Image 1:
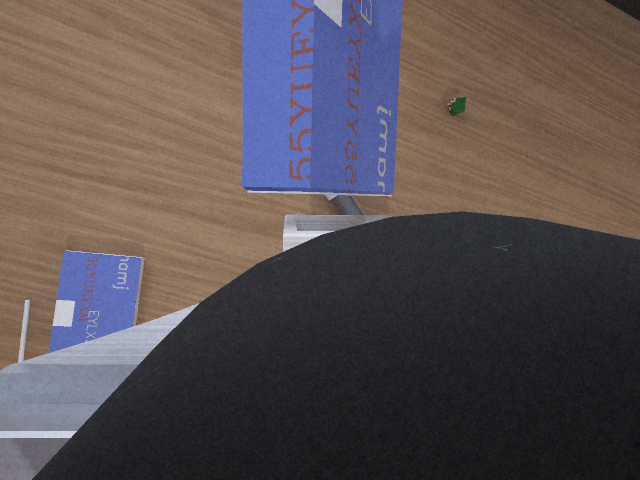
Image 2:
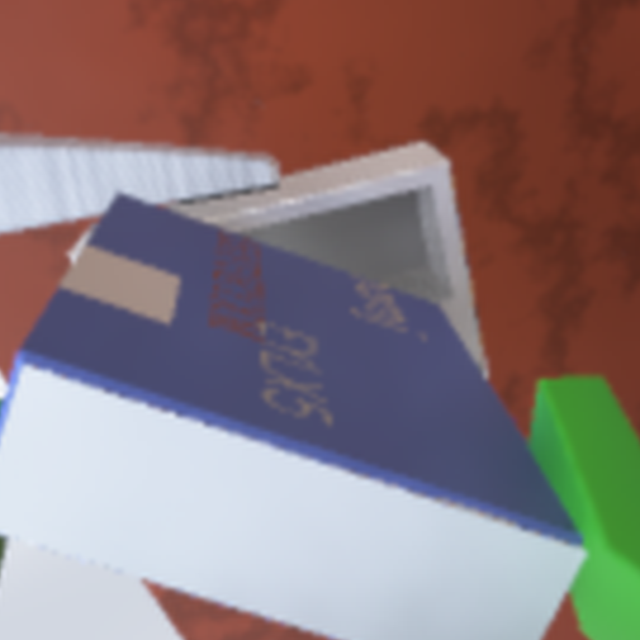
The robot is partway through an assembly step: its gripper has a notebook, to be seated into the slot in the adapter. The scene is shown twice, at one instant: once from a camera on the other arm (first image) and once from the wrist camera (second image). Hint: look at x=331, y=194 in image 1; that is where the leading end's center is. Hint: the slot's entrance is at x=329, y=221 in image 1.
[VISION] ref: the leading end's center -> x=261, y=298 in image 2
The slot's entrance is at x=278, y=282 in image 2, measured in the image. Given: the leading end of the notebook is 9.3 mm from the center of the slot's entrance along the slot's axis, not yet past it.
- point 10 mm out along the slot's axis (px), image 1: x=330, y=192
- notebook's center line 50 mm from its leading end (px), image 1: x=335, y=39
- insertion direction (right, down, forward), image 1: [-0.01, 0.99, 0.12]
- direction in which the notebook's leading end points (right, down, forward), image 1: [-0.02, 0.99, 0.11]
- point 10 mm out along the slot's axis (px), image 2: x=279, y=295
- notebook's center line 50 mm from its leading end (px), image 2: x=267, y=391
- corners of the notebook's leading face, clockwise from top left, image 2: x=119, y=195, x=433, y=306, x=394, y=395, x=89, y=291
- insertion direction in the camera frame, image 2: [0.02, -0.33, 0.95]
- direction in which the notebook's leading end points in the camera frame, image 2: [0.01, -0.34, 0.94]
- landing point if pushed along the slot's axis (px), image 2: x=261, y=286
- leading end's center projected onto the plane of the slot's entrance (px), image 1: x=330, y=222
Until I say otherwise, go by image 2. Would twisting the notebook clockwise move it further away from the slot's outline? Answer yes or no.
Yes
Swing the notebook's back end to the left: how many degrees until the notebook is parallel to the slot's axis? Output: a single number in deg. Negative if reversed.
1
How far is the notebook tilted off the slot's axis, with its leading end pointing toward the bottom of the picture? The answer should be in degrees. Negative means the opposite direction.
-1
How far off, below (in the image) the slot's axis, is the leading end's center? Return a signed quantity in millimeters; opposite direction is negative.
1
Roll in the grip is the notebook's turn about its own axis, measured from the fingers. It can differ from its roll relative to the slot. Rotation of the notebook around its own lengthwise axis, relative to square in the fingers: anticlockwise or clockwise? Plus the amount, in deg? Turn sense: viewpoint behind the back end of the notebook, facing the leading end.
clockwise, 22°
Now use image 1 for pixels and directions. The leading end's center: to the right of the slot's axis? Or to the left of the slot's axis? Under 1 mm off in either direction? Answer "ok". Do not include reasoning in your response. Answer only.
ok
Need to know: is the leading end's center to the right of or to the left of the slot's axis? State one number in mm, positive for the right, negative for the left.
0
